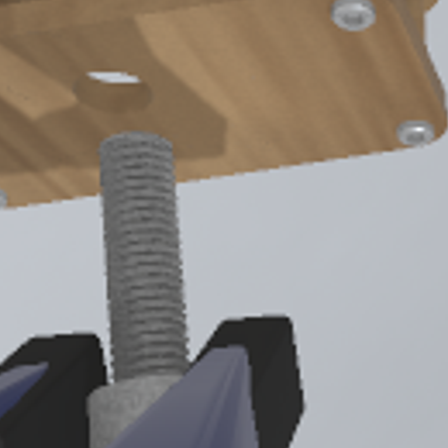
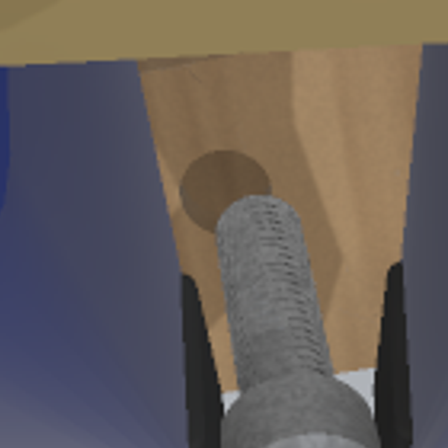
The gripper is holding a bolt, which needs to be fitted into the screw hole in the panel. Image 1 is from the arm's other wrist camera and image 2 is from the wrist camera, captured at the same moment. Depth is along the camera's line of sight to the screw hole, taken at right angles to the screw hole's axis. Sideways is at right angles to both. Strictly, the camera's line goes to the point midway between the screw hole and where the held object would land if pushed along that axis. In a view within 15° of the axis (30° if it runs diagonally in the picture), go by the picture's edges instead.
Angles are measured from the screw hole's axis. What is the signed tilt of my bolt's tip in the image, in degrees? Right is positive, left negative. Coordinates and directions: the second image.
-5°

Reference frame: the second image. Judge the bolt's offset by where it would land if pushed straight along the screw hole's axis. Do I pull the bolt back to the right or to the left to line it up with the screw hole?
left

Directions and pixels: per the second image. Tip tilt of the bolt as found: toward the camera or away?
As found, the tip is tilted 3° toward the camera.
